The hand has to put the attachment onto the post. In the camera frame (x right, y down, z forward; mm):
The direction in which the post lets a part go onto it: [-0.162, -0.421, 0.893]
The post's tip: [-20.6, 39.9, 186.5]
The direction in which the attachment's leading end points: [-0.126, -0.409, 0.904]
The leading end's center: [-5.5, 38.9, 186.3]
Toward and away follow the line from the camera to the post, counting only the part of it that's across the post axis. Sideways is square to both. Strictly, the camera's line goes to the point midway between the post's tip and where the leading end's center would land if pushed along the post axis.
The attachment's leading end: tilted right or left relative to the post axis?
Right
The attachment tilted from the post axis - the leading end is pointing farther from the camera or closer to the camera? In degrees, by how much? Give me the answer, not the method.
Farther, 1°
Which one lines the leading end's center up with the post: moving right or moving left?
Left
